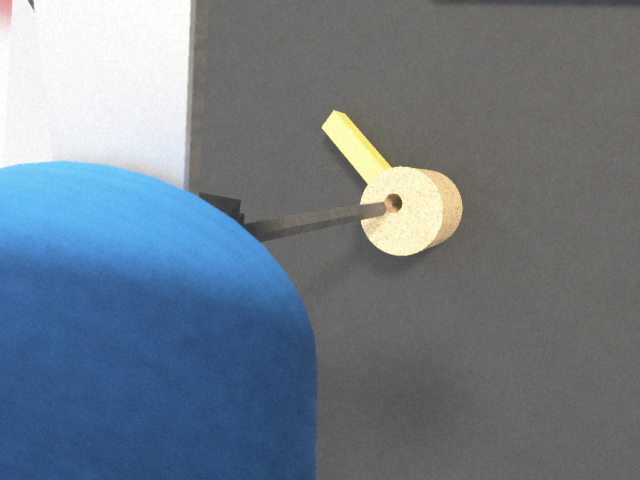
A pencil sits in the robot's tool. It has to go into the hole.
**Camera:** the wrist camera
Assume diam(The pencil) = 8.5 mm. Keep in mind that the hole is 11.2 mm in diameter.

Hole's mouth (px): (392, 203)
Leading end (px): (393, 205)
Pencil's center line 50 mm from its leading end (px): (340, 216)
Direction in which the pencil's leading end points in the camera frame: [0.66, -0.17, 0.73]
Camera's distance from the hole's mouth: 19.9 cm
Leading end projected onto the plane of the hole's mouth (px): (394, 205)

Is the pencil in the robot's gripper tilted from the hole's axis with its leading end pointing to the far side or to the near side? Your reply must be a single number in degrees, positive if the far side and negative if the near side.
-4

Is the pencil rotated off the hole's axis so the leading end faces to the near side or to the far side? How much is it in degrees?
Near side, 4°

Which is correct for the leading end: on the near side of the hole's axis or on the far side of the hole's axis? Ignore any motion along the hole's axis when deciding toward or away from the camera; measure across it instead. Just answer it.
Near side

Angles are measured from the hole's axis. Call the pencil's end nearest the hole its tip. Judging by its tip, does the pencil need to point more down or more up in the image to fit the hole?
down
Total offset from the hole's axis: 1.8 mm
